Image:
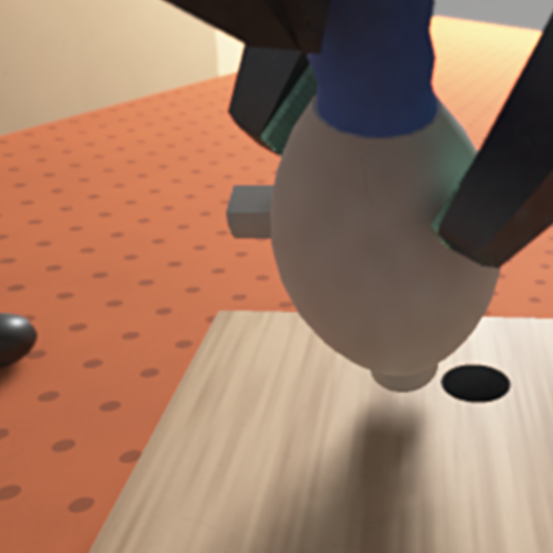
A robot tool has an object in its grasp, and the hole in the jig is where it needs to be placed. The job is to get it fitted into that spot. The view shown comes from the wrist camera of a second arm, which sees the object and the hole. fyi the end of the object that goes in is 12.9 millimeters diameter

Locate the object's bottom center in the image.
(404, 367)
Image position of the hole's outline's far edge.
(475, 364)
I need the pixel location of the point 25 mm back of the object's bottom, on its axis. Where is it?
(394, 270)
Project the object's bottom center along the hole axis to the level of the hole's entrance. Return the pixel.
(404, 386)
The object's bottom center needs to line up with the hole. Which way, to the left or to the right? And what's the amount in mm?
Right, 14.0 mm
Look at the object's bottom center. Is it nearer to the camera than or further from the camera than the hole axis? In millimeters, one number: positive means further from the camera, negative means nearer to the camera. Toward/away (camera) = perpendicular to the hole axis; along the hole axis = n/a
-1.9
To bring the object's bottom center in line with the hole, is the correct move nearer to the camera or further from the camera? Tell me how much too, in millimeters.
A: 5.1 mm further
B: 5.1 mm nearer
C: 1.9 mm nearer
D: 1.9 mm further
D
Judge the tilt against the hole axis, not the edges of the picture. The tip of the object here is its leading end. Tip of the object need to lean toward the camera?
Yes
